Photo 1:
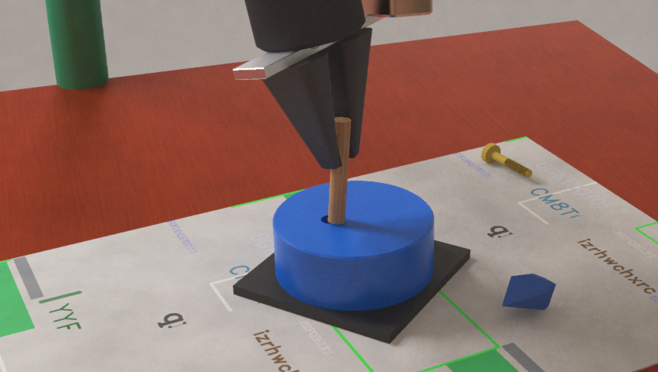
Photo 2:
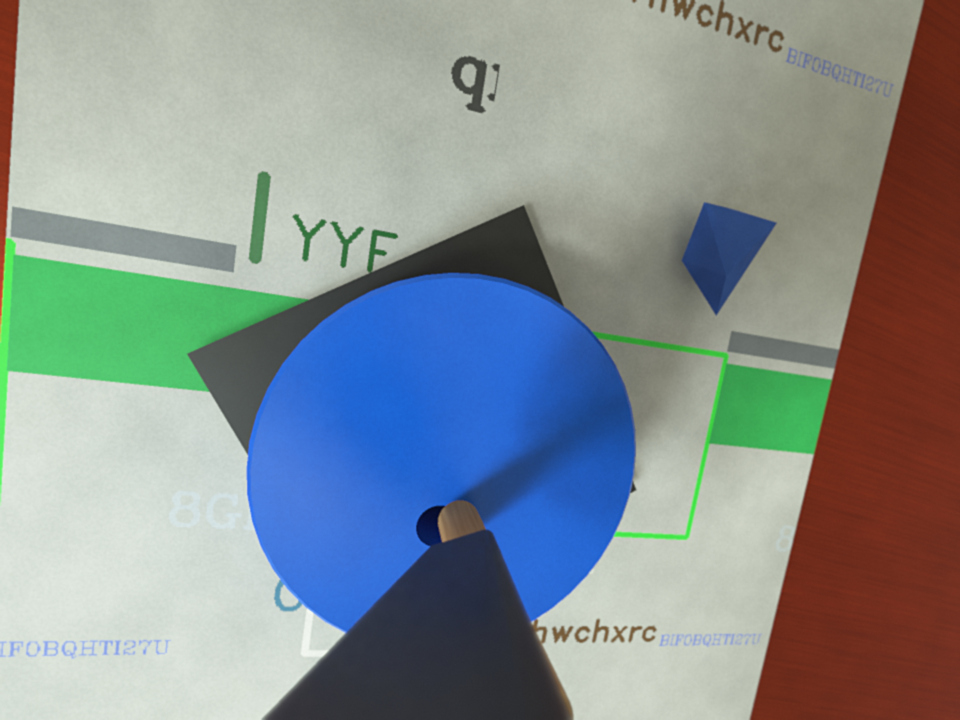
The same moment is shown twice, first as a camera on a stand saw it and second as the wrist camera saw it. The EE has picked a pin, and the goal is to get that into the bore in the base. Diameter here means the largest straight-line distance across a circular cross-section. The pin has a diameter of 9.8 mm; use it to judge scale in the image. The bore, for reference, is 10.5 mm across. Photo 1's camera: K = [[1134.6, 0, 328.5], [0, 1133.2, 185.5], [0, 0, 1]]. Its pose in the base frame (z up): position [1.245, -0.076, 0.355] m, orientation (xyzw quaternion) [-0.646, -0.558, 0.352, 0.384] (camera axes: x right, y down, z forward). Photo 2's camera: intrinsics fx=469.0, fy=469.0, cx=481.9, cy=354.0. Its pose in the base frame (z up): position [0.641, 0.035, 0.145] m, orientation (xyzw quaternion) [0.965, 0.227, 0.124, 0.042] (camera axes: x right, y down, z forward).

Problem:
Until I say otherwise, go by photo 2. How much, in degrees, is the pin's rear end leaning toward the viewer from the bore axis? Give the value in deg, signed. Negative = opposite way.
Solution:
+7

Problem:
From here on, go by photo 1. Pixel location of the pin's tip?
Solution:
(336, 220)

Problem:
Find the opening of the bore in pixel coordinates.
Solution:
(329, 219)

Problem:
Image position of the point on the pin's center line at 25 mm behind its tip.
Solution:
(338, 180)

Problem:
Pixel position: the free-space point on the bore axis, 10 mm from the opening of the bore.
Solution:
(329, 203)

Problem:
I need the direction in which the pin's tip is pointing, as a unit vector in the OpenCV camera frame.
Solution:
[-0.05, 0.93, 0.37]

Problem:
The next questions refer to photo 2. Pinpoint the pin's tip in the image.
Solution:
(458, 520)

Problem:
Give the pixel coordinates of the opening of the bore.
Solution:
(438, 526)

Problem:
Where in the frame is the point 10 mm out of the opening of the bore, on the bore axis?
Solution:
(444, 548)

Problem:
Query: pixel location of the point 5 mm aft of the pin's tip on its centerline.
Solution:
(461, 529)

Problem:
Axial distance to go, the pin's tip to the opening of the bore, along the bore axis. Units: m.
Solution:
0.0008 m

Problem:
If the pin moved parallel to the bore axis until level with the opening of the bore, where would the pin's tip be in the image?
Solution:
(458, 519)

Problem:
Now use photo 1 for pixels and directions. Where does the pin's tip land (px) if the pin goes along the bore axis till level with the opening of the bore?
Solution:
(336, 221)

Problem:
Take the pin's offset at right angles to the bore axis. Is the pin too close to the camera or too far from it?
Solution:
Too close
